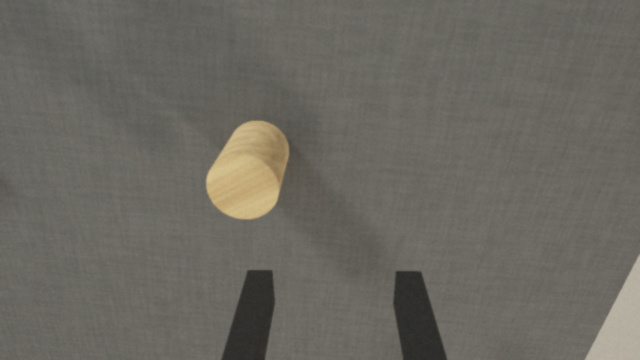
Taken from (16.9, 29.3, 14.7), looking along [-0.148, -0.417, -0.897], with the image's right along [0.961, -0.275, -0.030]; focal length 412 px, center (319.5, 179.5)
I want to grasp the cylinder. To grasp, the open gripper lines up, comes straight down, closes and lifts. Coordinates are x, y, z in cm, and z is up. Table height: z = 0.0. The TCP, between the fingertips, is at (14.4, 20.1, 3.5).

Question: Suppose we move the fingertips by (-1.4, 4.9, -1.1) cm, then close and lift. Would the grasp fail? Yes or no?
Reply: No

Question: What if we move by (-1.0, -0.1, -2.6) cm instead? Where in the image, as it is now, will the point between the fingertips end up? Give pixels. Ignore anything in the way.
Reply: (311, 245)

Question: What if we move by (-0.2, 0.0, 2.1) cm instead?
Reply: (328, 331)
